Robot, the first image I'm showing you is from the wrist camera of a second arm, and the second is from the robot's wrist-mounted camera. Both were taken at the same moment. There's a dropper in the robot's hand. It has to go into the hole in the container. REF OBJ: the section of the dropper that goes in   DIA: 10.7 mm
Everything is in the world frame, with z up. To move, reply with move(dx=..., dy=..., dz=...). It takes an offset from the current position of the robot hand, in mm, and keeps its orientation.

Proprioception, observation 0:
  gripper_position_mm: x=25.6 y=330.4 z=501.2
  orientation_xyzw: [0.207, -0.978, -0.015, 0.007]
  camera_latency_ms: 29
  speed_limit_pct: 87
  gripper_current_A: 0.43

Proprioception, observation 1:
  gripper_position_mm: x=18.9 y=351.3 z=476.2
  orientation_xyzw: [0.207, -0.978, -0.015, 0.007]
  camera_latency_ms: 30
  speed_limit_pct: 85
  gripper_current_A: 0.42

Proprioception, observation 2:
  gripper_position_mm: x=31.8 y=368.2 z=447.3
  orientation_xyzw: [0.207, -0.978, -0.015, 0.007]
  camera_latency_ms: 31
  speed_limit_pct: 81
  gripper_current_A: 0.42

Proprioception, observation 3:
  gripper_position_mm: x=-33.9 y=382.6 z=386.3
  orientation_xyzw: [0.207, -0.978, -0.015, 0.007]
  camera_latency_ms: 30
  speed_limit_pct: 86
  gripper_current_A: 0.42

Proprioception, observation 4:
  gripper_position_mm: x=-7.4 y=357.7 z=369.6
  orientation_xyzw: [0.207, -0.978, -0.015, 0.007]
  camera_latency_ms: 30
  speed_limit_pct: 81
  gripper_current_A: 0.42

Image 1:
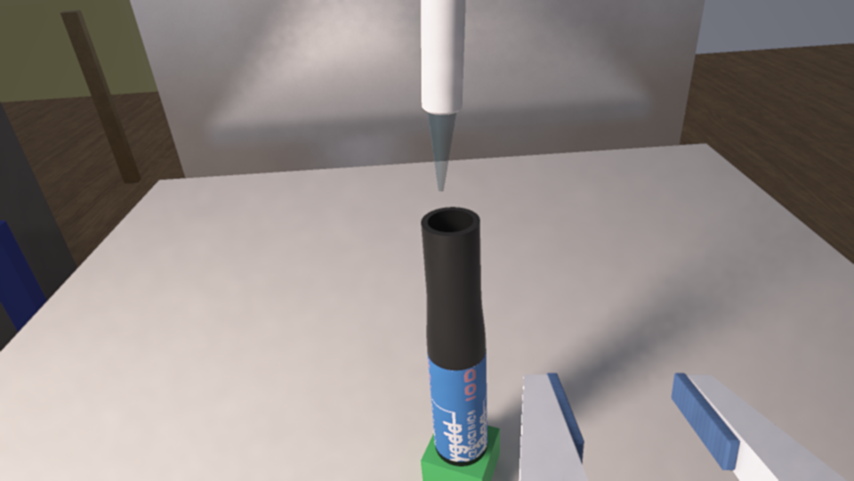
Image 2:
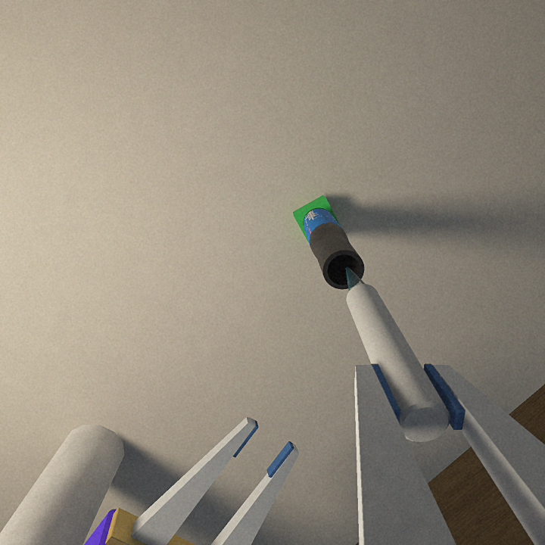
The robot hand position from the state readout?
x=-7.4 y=357.7 z=369.6
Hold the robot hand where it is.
move(dx=0.0, dy=0.0, dz=0.0)
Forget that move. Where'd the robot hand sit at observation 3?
x=-33.9 y=382.6 z=386.3
